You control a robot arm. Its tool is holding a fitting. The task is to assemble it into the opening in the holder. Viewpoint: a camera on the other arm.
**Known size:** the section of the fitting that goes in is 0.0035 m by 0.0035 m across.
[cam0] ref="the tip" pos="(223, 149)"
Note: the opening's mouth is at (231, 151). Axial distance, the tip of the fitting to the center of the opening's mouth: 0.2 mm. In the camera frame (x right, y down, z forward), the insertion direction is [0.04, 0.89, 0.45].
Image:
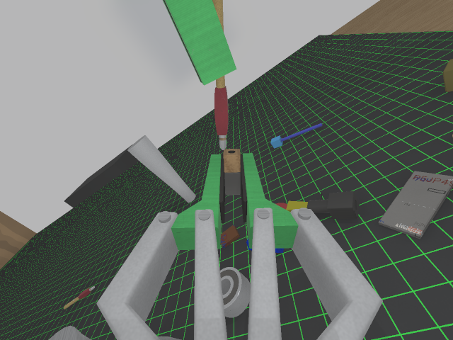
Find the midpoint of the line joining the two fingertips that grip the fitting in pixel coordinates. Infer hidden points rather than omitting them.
(216, 76)
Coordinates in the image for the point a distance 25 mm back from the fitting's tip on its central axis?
(221, 100)
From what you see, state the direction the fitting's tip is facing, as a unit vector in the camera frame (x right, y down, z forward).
[0.03, 0.87, 0.49]
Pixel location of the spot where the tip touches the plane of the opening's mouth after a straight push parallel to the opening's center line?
(223, 149)
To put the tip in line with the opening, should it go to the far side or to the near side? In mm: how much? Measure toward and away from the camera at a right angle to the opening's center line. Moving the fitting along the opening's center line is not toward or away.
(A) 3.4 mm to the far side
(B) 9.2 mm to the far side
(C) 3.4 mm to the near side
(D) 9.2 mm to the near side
C
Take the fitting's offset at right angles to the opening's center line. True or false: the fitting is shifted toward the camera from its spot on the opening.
False
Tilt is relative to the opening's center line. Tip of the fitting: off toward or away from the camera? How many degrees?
Away, 2°
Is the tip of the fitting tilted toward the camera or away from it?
away
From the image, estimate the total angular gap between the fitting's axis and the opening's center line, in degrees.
3
